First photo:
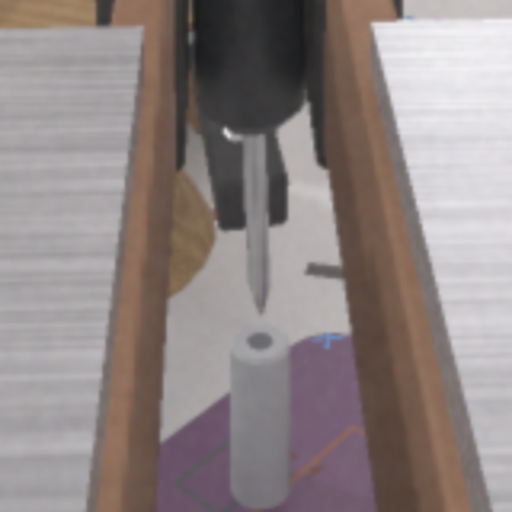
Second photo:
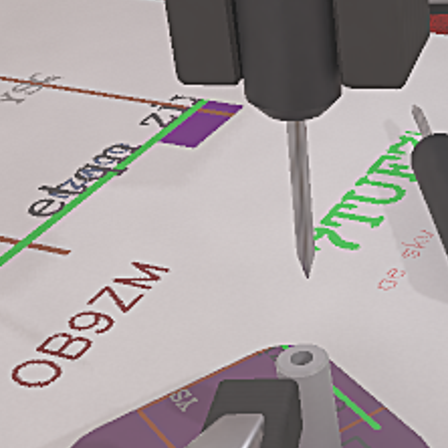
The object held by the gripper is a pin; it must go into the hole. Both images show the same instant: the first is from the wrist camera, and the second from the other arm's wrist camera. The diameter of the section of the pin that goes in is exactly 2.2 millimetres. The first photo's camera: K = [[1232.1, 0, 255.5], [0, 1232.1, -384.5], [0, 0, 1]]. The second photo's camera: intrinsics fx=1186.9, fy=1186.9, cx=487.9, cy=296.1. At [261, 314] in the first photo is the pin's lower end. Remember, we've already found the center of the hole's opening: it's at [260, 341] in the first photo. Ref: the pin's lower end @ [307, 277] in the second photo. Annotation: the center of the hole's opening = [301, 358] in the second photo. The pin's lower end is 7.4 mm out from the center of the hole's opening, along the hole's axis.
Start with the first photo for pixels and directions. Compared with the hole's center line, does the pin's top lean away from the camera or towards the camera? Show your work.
If it were straight, the pin would be seen about 56° from end-on
It's seen about 51° from end-on
Its top leans 56 - 51 = 5° towards the camera, so its tip points away from the camera
Final answer: Towards
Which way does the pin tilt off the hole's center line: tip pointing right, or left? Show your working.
Tip at [261, 314]
30 mm back along its center line: [249, 39]
If it were straight, that would be at [260, 26]
The difference has a component of 10.8 px left
At about 10.16 px/mm, that's 10.8 / 10.16 = 1.1 mm
Its top leans asin(1.1 / 30) = 2° that way, so its tip points right
Final answer: Right
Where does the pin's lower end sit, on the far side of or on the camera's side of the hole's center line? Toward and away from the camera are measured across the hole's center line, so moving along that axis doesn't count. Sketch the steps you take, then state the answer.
The first photo: tip at [261, 314], hole at [260, 341]
The second photo: tip at [307, 277], hole at [301, 358]
Let g be the gap along the axis, d the offset away from the first photo's camera, and s the offset to the right in the first photo
s ≈ 0.1 mm
In the first photo it looks 2.3 mm out along the axis: 0.82 g + 0.57 d = 2.3
In the second photo it looks 9.7 mm out along the axis: 0.79 g - 0.57 d + 0.22 s = 9.7
Solving: g = 7.4 mm, d = -6.7 mm
Final answer: Camera's side
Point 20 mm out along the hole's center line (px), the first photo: [259, 160]
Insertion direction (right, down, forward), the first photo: [0.00, 1.00, 0.07]
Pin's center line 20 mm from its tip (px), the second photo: [296, 125]
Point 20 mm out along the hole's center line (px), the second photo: [279, 219]
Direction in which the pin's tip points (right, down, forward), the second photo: [-0.01, 0.86, 0.51]
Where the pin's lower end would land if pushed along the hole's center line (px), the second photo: [314, 325]
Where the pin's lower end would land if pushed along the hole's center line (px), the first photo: [261, 384]
